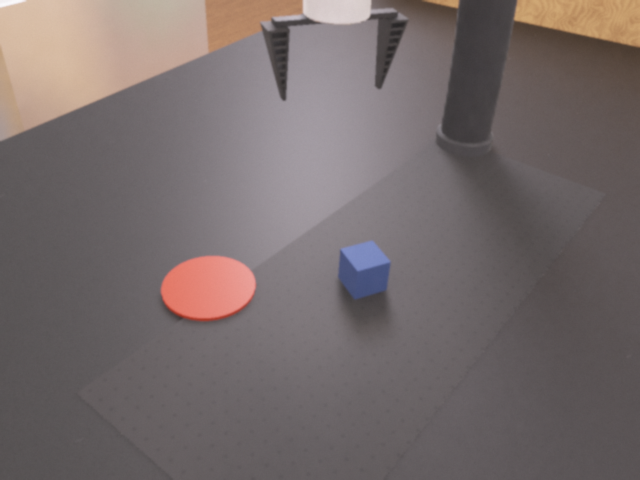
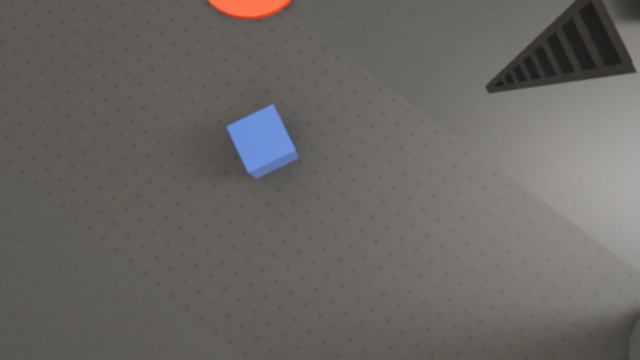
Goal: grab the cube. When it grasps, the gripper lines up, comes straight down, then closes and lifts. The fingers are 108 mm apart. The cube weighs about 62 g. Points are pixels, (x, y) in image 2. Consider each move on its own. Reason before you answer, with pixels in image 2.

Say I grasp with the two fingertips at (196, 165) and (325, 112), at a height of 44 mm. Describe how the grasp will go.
Way in: clear.
Between the pads: nothing. They close 3 mm short of it.
Answer: The fingers miss it, and close on air.

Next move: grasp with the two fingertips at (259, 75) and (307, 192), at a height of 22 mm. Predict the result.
Way in: clear.
The fingers overlap it by 19 mm from their tips.
Width at the pads: 41 mm
Once gripped, the pads press on it head-on.
Weight: about 62 g
Center of mass: (264, 143), 19 mm horizontally from the middle of where it's gripped
The pads can hold that.
Answer: It's held firmly, and lifts cleanly.

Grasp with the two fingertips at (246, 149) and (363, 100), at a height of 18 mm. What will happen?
Way in: a finger hits the cube at (238, 151).
Answer: A finger hits the cube on the way in.

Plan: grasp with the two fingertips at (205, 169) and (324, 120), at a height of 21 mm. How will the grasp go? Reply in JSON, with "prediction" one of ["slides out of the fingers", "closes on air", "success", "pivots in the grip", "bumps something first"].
Way in: clear.
The fingers overlap it by 20 mm from their tips.
Width at the pads: 41 mm
Once gripped, the pads press on it head-on.
Weight: about 62 g
Center of mass: (264, 143), 1 mm horizontally from the middle of where it's gripped
The pads can hold that.
Answer: {"prediction": "success"}

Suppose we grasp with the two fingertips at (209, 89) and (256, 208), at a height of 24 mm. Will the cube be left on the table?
Way in: clear.
The fingers overlap it by 17 mm from their tips.
They meet a corner or a slope.
That's too steep for friction to hold.
Answer: Yes.

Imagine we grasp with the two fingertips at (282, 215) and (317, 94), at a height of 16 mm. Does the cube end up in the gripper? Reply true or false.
Way in: clear.
The fingers overlap it by 25 mm from their tips.
They meet a corner or a slope.
That's too steep for friction to hold.
Answer: false
